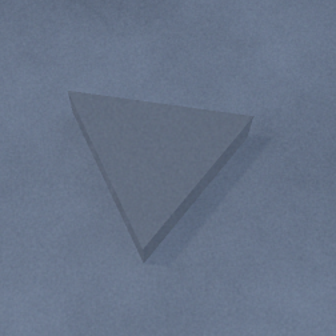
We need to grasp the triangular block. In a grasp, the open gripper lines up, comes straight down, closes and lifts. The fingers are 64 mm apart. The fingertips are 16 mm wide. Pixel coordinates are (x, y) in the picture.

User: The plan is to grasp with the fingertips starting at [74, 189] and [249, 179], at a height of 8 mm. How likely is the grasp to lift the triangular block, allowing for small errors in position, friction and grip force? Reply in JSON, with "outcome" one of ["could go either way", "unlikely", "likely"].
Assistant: {"outcome": "could go either way"}
